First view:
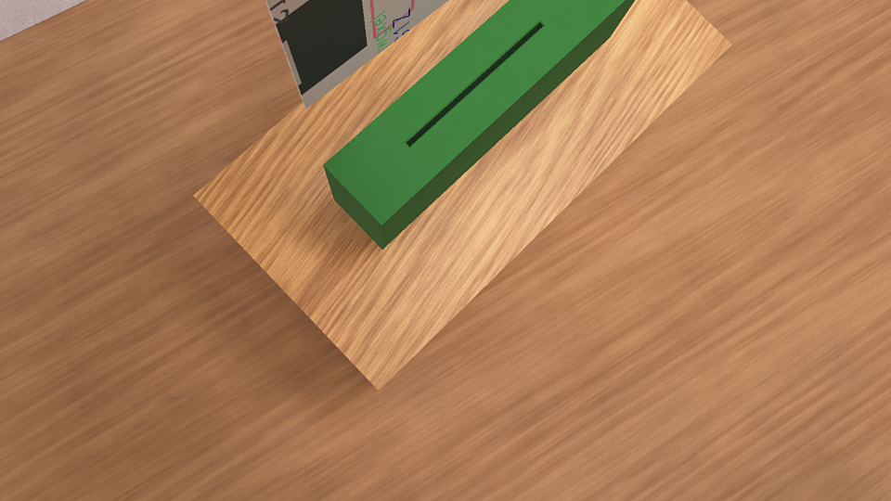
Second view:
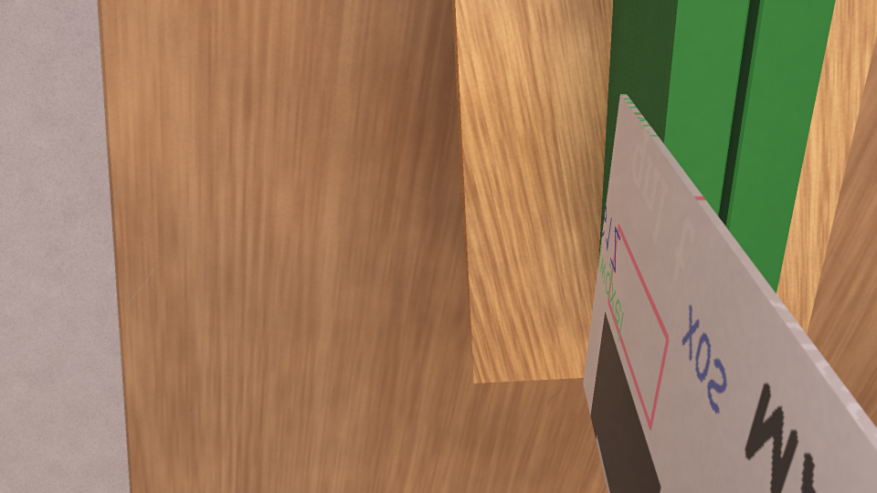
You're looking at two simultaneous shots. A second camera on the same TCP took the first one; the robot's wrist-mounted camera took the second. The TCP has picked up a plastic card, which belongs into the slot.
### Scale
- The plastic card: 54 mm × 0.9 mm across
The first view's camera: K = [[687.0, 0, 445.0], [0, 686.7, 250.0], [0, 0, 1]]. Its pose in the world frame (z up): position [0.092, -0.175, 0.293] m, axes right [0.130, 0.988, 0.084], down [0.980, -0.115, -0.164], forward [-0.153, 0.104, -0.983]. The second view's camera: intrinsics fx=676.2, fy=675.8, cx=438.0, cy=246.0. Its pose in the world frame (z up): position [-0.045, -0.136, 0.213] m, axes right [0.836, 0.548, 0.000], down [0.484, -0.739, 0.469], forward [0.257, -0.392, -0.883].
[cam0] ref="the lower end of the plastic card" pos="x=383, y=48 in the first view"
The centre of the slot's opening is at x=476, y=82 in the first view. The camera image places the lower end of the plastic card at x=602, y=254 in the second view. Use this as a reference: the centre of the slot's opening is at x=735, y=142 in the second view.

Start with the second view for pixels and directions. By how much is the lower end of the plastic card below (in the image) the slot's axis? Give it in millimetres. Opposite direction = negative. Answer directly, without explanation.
16.7
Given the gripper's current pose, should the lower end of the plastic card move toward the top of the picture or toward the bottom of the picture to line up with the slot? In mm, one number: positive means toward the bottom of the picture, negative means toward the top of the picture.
-16.7
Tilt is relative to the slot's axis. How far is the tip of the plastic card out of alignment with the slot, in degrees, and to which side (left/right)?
2 degrees, right
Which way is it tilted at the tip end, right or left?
right
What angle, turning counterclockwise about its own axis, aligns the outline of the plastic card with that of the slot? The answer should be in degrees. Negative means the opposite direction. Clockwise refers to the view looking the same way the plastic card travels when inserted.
4
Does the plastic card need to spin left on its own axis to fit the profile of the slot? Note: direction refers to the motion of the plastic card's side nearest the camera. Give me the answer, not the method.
Yes
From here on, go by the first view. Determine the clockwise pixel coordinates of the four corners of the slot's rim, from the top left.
x=407, y=140, x=538, y=23, x=541, y=26, x=411, y=144
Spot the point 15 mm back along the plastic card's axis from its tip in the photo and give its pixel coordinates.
x=381, y=20
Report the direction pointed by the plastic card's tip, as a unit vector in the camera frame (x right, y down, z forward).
[-0.05, 0.19, 0.98]
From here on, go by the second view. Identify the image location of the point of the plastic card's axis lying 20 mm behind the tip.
x=626, y=324
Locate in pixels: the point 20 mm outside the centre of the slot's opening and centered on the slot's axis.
x=791, y=191
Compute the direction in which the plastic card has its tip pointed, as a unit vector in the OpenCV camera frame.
[0.04, -0.47, 0.88]
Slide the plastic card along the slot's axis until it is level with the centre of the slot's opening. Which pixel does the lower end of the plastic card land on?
x=592, y=233
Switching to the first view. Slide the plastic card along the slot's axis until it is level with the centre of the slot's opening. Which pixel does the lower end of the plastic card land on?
x=383, y=61
